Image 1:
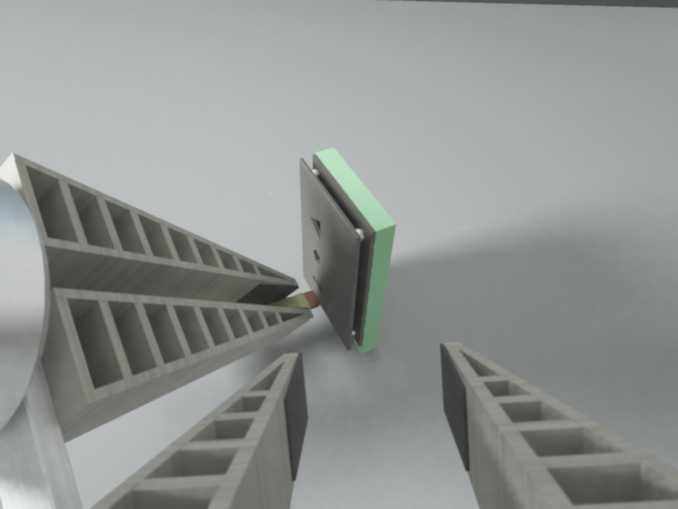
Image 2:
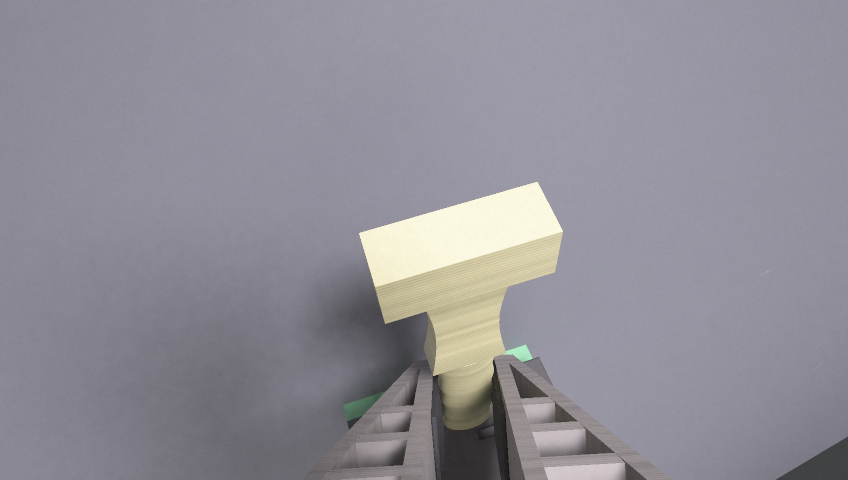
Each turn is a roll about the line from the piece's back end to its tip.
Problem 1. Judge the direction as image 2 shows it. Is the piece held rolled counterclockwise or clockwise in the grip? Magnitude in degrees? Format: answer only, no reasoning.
counterclockwise, 15 degrees
